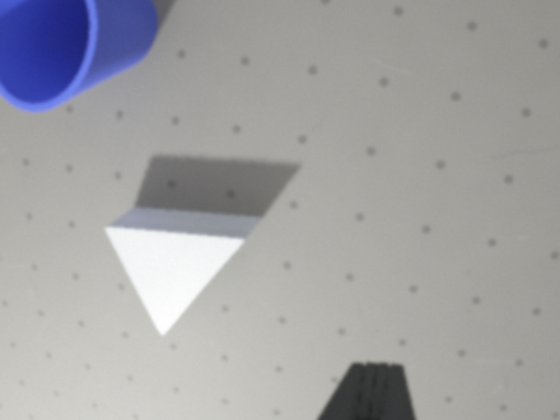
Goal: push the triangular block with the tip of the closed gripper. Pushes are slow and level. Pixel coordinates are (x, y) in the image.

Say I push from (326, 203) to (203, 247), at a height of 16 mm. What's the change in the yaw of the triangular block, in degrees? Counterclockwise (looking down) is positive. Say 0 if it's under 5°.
0
